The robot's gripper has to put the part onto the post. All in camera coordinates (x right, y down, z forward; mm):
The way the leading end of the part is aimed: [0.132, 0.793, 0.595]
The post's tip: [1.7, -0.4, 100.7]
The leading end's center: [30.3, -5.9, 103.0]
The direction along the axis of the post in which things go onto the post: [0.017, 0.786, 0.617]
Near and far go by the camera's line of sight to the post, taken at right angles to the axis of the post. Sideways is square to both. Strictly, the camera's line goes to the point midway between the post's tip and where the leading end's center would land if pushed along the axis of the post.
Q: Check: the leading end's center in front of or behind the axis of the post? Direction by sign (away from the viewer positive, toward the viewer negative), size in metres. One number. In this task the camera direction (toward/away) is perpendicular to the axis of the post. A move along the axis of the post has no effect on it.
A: 0.0103
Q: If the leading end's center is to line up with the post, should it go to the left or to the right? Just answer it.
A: left
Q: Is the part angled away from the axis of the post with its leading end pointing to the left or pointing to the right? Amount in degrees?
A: right, 7 degrees
